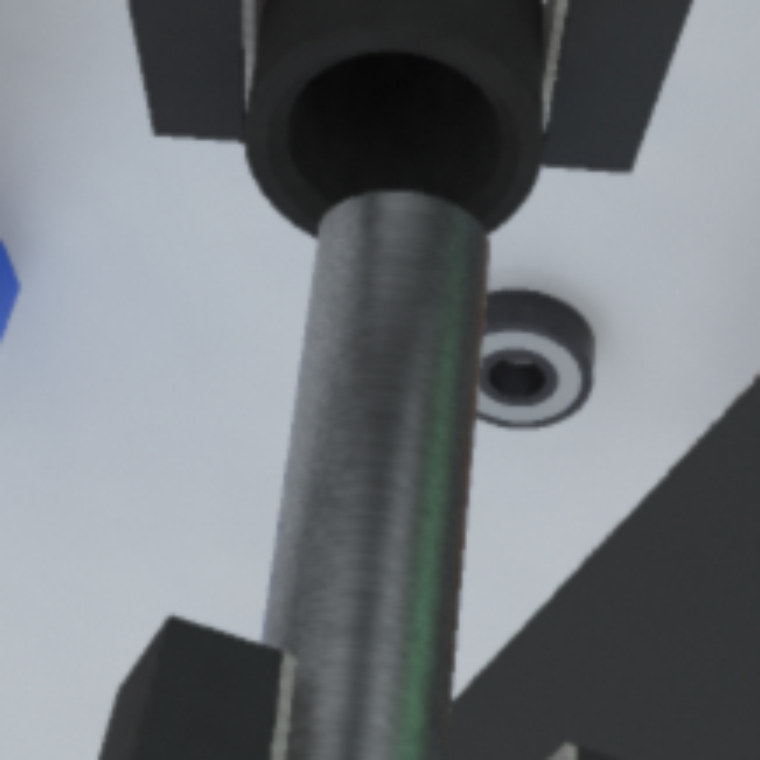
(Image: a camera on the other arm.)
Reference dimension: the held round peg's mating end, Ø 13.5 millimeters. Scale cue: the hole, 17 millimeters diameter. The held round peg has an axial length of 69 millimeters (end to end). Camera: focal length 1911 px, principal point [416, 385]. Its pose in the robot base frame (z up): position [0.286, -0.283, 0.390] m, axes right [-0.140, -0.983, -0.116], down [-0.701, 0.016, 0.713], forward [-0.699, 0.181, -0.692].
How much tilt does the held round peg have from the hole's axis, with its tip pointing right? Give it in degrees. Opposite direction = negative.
2
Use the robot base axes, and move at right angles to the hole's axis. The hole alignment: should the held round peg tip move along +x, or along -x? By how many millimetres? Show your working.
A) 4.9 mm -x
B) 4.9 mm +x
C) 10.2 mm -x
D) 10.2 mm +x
Move right ≈ -1.4 mm, along [-0.20, -0.98, -0.08]
Move to the far side ≈ -4.7 mm, along [-0.98, 0.20, 0.00]
x: -1.4 × -0.2 + -4.7 × -0.98 = 4.9 mm
Answer: B
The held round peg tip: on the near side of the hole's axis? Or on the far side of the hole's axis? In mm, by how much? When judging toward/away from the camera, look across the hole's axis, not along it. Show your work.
Tip at [405, 230], hole at [393, 150]
Gap along the axis ≈ 3.9 mm
Pushed straight in, it lands at [408, 197]
Its miss has a component of 45.7 px to the far side
Scale that way ≈ 9.76 px/mm
Offset = 45.7 / 9.76 = 4.7 mm
Answer: Far side, 4.7 mm
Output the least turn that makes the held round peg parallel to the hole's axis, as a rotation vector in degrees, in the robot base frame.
[5, 13, 1]
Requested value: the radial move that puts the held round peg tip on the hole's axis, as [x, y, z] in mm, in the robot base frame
[4.9, 0.5, 0.1]
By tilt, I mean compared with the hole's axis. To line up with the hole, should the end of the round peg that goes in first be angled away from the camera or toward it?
away
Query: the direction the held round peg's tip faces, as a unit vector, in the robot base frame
[0.25, -0.01, -0.97]
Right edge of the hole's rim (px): [501, 158]
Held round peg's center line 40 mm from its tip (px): [350, 715]
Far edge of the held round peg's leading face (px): [403, 268]
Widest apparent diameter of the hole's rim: 217 px
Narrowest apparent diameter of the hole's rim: 168 px
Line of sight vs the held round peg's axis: 56 deg
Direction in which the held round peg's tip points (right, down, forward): [0.09, -0.87, 0.49]
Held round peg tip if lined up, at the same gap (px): [390, 183]
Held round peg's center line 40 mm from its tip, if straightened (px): [377, 647]
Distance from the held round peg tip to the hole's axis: 4.9 mm
